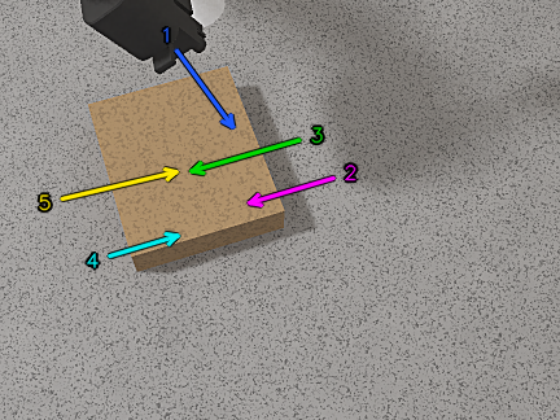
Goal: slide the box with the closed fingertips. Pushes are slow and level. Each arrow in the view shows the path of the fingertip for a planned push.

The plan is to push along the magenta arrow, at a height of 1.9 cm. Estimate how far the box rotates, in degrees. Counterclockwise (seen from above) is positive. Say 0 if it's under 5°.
-15
